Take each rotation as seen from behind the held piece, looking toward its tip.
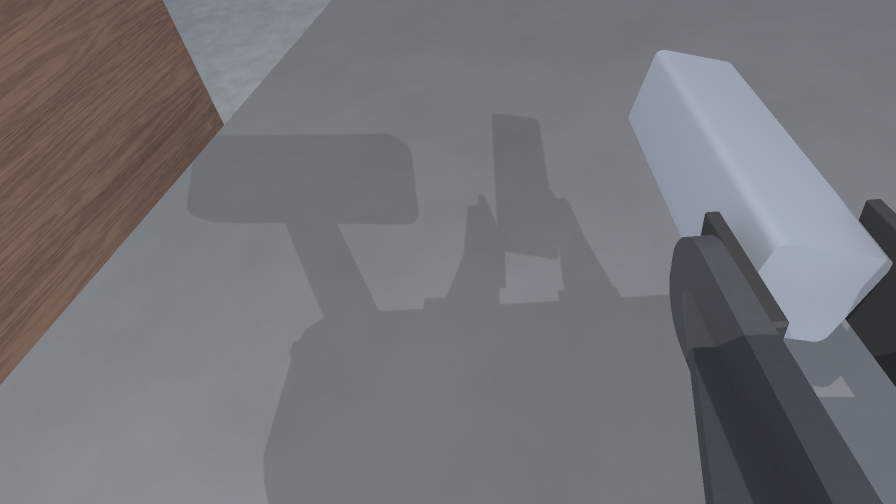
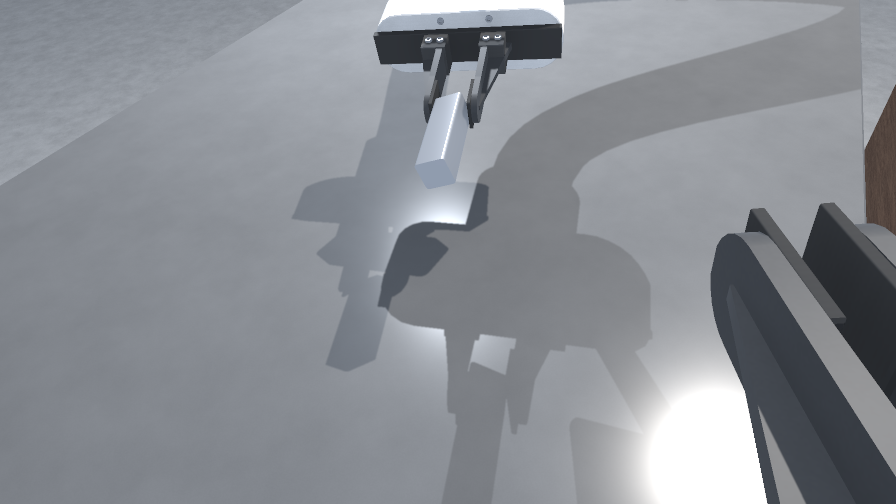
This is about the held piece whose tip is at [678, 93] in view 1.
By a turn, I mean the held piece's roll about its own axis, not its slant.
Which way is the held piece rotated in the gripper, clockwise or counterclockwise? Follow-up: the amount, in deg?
Clockwise, 16°

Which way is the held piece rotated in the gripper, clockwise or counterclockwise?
Clockwise
